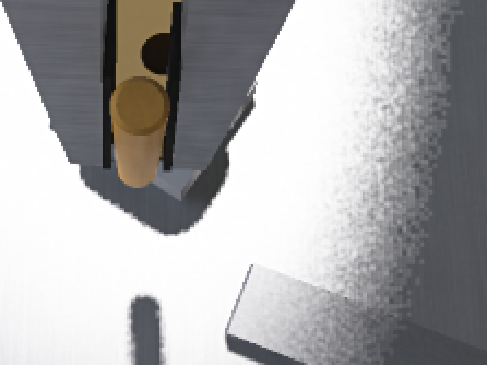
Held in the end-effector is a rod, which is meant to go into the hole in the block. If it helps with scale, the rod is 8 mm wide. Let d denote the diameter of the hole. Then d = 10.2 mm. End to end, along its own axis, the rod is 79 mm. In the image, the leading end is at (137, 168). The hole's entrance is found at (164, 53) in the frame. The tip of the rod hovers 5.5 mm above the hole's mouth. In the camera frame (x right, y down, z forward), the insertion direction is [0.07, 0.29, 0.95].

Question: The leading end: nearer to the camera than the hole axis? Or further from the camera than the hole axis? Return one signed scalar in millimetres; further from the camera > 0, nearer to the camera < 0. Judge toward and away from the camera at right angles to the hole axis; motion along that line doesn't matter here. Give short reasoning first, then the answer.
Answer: Leading end at (137, 168), hole at (164, 53)
Gap along the axis ≈ 5.5 mm
Pushed straight in, it lands at (137, 176)
Its miss has a component of 121.6 px nearer to the camera
Scale that way ≈ 4.38 px/mm
Offset = 121.6 / 4.38 = 27.8 mm
=> -27.8
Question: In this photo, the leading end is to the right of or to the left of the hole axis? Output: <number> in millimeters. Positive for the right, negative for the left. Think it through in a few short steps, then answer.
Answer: Leading end at (137, 168), hole at (164, 53)
Gap along the axis ≈ 5.5 mm
Pushed straight in, it lands at (137, 176)
Its miss has a component of 31.3 px to the left
Scale that way ≈ 4.68 px/mm
Offset = 31.3 / 4.68 = 6.7 mm
=> -6.7
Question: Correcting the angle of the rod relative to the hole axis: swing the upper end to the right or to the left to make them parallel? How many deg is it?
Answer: Left, 1°
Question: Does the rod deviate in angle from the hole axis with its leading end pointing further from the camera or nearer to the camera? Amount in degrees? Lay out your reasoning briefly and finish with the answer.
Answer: Leading end at (137, 168)
50 mm back along its center line: (138, 135)
If it were straight, that would be at (128, 72)
The difference has a component of 60.7 px nearer to the camera
At about 5.84 px/mm, that's 60.7 / 5.84 = 10.4 mm
Its upper end leans asin(10.4 / 50) = 12° that way, so its leading end points further from the camera
=> Further, 12°
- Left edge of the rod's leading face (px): (121, 169)
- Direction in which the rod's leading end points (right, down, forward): [0.04, 0.09, 1.00]
